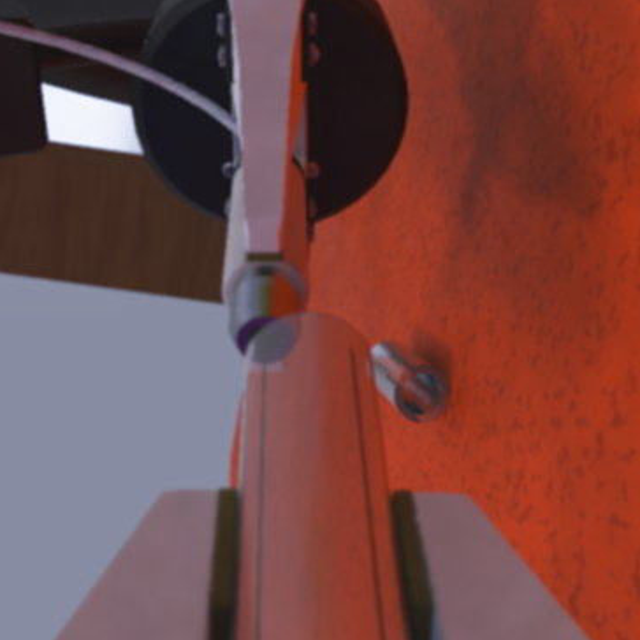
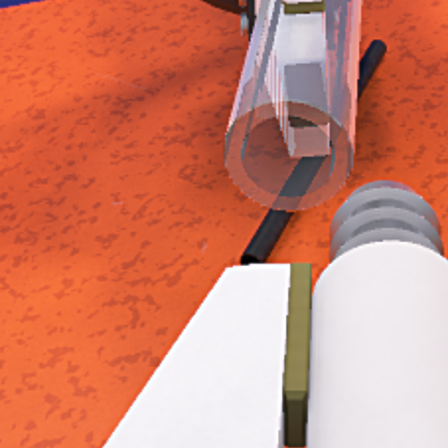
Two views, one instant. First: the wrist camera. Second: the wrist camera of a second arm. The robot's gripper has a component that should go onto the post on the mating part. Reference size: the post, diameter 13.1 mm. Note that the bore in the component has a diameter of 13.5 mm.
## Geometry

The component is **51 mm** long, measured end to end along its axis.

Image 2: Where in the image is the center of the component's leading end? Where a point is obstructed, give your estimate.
(287, 156)
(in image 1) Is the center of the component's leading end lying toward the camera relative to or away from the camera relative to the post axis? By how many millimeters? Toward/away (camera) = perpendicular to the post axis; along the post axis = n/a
Toward, 12.6 mm
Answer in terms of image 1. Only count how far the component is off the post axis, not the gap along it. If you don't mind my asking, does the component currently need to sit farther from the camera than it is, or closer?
farther
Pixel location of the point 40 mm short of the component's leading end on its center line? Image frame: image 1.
(318, 602)
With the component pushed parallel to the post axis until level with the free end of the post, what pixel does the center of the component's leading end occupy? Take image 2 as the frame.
(279, 265)
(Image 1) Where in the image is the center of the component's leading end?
(308, 362)
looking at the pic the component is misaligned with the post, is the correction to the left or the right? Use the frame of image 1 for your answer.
to the left
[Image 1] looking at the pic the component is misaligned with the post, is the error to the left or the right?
to the right
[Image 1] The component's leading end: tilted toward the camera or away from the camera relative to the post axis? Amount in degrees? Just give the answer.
Toward, 3 degrees
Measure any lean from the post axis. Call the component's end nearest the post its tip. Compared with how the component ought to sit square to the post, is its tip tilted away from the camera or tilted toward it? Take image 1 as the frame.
Toward it
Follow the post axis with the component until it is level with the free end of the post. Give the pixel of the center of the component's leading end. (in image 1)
(304, 278)
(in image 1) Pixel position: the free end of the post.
(265, 340)
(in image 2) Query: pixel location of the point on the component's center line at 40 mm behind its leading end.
(307, 28)
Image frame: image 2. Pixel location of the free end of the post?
(383, 216)
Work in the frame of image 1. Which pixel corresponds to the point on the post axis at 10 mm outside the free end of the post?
(264, 376)
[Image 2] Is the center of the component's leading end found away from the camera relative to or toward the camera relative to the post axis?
Away
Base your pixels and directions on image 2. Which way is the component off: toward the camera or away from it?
Away from the camera, 7.1 mm.
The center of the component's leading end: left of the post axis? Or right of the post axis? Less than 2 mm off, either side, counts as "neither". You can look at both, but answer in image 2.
Left
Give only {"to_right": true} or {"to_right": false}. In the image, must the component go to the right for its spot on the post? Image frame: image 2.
{"to_right": true}
